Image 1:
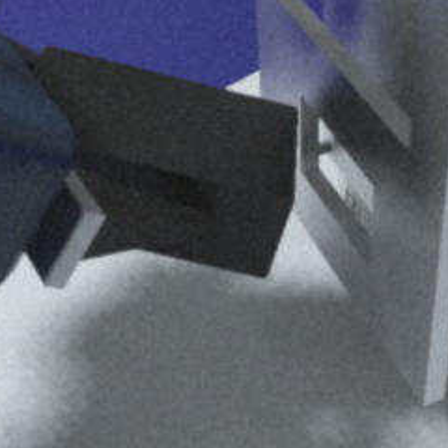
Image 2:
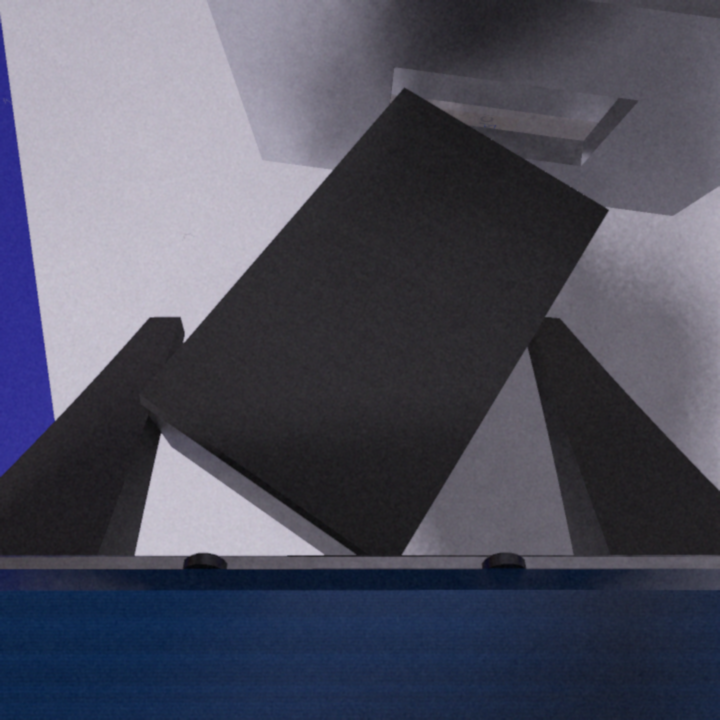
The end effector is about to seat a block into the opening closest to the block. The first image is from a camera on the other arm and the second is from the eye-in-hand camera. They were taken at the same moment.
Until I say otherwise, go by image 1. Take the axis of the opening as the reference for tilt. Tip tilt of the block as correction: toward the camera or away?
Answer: As correction, the tip should be tilted 8° away from the camera.
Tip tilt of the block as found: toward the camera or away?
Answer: As found, the tip is tilted 8° toward the camera.
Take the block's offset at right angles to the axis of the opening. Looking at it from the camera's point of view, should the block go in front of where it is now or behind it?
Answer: front
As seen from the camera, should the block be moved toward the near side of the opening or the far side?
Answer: near
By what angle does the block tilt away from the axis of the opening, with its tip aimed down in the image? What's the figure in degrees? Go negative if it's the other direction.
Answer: 30
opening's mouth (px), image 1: (334, 178)
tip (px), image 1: (284, 190)
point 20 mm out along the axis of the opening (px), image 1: (273, 197)
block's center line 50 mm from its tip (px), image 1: (119, 151)
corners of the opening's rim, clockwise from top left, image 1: (300, 93), (373, 186), (369, 268), (300, 172)
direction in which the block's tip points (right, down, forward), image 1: [0.97, 0.24, 0.09]
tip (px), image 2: (484, 191)
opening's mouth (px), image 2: (497, 122)
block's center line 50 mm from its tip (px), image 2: (357, 367)
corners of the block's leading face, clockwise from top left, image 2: (409, 90), (604, 206), (547, 277), (387, 178)
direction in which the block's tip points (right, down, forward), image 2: [0.55, -0.76, 0.36]
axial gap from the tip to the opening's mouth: 15.9 mm
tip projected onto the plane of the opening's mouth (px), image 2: (492, 121)
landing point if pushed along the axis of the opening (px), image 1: (332, 175)
